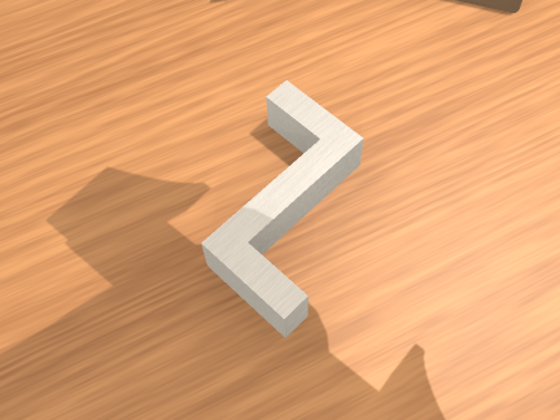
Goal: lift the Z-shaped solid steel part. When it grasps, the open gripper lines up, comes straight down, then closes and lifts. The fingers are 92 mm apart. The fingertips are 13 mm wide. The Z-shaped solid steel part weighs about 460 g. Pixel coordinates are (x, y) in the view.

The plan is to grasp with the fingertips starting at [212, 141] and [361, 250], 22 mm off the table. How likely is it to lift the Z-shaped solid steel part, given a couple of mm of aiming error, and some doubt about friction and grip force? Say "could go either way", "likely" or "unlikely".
could go either way
